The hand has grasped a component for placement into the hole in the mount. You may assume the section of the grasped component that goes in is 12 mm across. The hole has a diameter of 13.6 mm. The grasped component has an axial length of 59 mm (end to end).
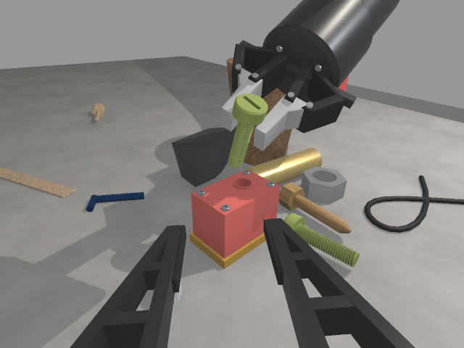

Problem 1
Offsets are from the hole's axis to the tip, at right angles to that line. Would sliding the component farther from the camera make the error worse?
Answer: Yes
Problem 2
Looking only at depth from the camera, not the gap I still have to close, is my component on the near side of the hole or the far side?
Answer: It's on the far side.
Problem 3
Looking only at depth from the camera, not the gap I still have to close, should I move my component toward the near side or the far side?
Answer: Toward the near side.
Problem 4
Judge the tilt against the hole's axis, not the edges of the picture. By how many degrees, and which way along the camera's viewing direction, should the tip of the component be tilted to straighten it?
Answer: 20° toward the camera
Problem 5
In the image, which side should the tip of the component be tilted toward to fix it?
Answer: Right
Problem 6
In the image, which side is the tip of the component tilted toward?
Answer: Left
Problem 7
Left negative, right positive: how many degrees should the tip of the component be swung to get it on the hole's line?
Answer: 10°
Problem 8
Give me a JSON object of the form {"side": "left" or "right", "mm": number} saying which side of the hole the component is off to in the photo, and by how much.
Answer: {"side": "left", "mm": 6.6}
